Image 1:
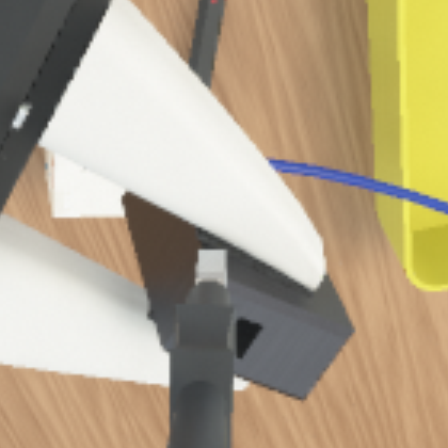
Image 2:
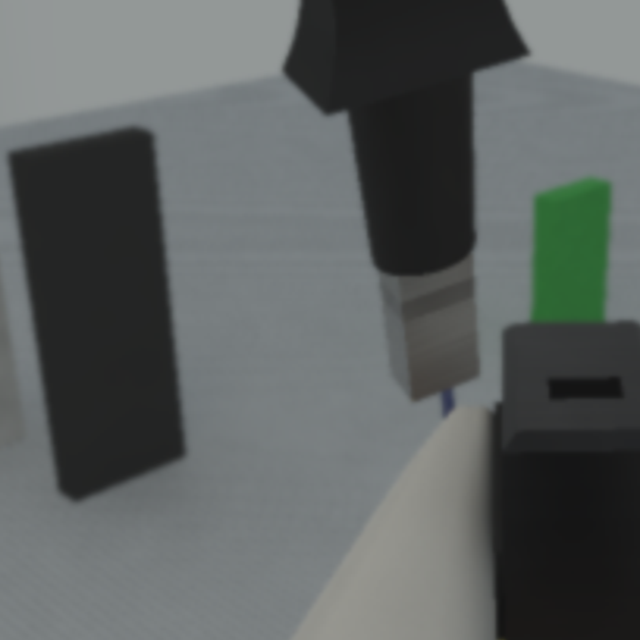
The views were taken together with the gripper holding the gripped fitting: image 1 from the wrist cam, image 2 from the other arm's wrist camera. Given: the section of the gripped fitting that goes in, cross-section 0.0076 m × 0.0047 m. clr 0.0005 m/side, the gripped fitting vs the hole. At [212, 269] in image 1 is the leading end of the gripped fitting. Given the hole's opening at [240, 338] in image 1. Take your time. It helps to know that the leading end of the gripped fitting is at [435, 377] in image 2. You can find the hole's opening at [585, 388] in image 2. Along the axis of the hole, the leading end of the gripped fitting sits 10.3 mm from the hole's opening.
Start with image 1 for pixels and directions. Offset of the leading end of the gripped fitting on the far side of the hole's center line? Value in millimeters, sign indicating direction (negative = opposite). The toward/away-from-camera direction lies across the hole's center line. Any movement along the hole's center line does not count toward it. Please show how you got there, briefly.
Image 1: tip at [212, 269], hole at [240, 338]
Image 2: tip at [435, 377], hole at [585, 388]
Let g be the gap along the axis, d the offset away from image 1's camera, and s the offset to the right in image 1
s ≈ -0.5 mm
In image 1 it looks -13.1 mm out along the axis: 0.6 g + 0.8 d = -13.1
In image 2 it looks 0.9 mm out along the axis: 0.9 g + 0.34 d + 0.28 s = 0.9
Solving: g = 10.2 mm, d = -24.1 mm
Final answer: -24.1
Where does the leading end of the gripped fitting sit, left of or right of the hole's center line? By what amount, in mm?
left, 0.5 mm
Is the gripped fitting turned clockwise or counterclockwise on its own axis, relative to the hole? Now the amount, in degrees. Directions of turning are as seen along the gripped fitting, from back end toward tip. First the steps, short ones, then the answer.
Across its tip, its midline runs from [199, 268] to [225, 269]
Matched to the hole, that would run from [200, 262] to [223, 275]
So it's rolled about 29° counterclockwise
Final answer: counterclockwise, 29°
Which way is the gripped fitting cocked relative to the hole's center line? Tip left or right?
right
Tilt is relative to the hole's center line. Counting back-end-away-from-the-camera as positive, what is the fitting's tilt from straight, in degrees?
-12 degrees
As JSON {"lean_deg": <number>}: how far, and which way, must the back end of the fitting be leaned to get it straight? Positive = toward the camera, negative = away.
{"lean_deg": -12}
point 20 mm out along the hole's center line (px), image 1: [263, 400]
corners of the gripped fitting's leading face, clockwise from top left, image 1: [199, 248], [226, 249], [225, 289], [199, 288]
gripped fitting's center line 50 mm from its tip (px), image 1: [200, 410]
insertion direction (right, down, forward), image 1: [-0.14, -0.62, 0.77]
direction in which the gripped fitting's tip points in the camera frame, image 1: [0.09, -0.51, 0.86]
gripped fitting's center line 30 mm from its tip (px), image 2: [411, 109]
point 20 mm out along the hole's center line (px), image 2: [586, 223]
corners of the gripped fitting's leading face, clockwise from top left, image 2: [391, 378], [458, 352], [480, 377], [412, 404]
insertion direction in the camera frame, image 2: [0.02, 0.90, 0.43]
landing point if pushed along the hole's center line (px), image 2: [439, 467]
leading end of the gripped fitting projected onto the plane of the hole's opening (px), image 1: [201, 239]
